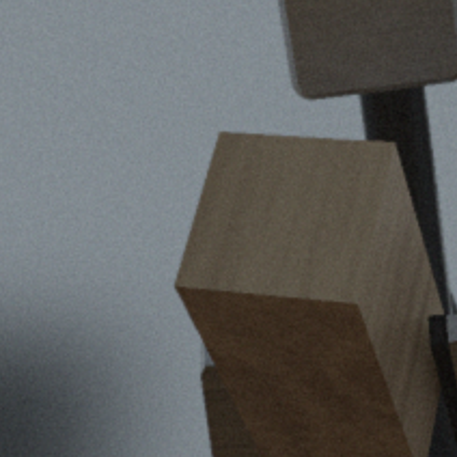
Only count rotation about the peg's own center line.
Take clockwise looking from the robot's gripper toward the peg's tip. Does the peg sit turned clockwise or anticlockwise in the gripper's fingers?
anticlockwise
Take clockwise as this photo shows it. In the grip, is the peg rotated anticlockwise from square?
no
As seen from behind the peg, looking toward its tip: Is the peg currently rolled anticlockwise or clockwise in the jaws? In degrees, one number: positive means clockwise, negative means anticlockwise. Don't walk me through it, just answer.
-14.0
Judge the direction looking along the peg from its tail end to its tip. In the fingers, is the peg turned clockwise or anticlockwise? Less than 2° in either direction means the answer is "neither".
anticlockwise
